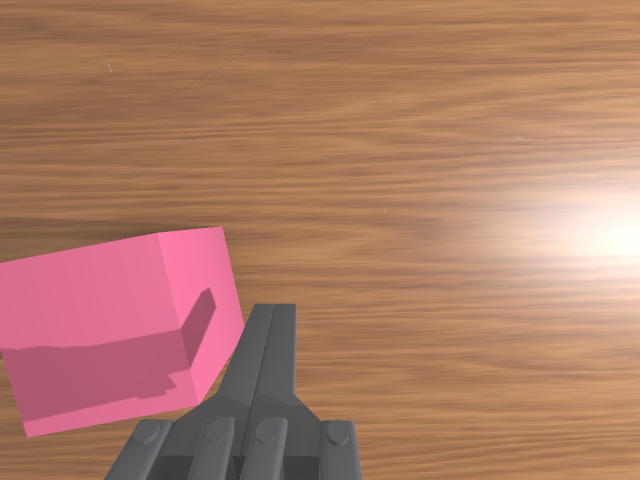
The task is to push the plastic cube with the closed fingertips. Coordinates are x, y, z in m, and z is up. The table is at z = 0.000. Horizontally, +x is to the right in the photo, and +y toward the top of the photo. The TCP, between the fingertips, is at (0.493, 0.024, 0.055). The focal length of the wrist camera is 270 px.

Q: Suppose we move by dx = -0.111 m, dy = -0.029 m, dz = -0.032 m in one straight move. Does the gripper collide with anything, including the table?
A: Yes.

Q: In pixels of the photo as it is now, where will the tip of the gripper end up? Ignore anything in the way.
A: (65, 347)

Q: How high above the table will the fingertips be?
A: 0.022 m
